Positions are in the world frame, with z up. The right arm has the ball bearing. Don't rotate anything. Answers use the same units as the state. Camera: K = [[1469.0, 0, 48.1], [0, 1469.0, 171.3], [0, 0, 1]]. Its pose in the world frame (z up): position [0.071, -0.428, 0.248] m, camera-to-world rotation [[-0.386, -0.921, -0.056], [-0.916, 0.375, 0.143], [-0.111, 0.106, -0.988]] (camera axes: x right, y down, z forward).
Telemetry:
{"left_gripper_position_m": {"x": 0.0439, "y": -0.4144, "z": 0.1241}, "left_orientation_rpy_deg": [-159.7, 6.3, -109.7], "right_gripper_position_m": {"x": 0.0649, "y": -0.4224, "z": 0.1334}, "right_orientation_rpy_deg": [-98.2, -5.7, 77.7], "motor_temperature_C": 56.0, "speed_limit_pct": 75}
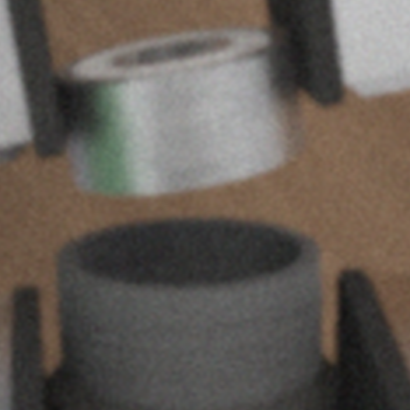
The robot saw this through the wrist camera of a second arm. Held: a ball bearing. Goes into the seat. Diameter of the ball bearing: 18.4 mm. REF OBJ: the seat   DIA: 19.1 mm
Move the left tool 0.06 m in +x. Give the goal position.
{"x": 0.1039, "y": -0.4144, "z": 0.1241}

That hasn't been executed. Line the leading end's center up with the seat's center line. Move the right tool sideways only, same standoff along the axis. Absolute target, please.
{"x": 0.0658, "y": -0.4222, "z": 0.1275}
